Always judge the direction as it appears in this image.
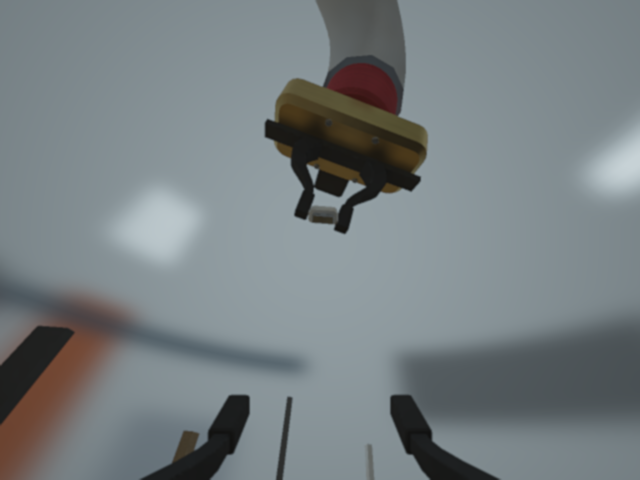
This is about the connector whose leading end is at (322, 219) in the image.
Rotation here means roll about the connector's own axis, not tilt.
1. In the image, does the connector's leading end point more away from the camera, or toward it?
Toward
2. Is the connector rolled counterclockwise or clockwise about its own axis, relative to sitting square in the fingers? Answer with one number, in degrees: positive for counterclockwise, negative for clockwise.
16
